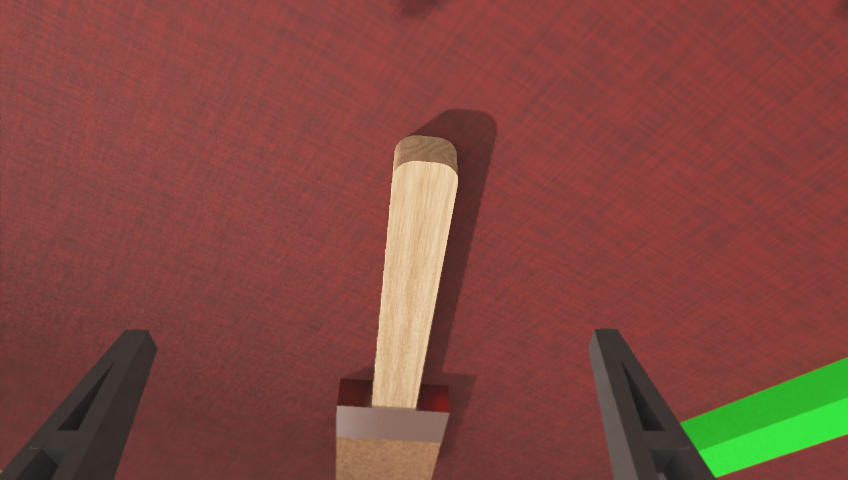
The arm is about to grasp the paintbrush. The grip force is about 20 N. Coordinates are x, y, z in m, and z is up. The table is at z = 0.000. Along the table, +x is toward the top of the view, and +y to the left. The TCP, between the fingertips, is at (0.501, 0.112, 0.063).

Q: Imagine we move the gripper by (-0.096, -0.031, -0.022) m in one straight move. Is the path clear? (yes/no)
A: yes

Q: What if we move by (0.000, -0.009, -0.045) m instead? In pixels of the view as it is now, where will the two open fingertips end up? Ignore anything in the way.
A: (242, 205) and (593, 203)
